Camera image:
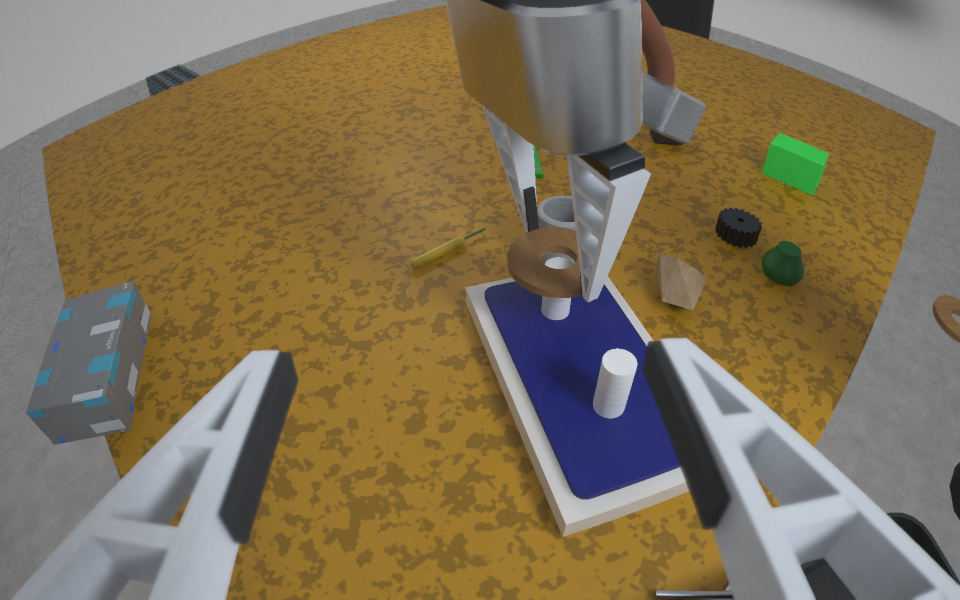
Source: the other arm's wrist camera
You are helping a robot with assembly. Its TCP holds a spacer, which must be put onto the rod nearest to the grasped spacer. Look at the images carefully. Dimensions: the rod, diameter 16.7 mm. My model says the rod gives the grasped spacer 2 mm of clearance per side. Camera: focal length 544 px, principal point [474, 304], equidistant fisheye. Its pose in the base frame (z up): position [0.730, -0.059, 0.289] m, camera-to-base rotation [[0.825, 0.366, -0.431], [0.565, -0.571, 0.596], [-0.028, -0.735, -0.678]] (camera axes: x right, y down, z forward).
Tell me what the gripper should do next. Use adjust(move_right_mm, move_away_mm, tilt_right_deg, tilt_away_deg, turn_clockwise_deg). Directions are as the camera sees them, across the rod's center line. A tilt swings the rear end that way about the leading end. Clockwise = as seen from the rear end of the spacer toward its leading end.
adjust(1.3, 0.8, 0, 1, 0)
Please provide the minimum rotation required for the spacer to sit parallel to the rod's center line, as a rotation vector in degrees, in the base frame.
[-1, 0, 0]
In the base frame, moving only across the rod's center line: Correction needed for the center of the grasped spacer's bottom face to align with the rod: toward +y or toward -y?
+y
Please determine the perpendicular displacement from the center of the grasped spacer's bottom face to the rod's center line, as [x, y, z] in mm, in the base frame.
[0.8, 1.3, 0.0]
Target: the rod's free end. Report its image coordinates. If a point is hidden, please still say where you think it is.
[559, 266]
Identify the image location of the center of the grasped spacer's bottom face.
[557, 264]
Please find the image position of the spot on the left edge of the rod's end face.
[544, 264]
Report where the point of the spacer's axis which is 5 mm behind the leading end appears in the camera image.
[558, 257]
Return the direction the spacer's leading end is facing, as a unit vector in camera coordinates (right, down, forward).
[0.03, 0.72, 0.69]
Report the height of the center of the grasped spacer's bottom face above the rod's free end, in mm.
2.0 mm
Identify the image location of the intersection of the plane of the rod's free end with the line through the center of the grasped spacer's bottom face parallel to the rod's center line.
[557, 267]
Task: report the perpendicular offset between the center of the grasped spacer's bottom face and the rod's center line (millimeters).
1.6 mm
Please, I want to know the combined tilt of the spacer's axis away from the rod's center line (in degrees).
1°
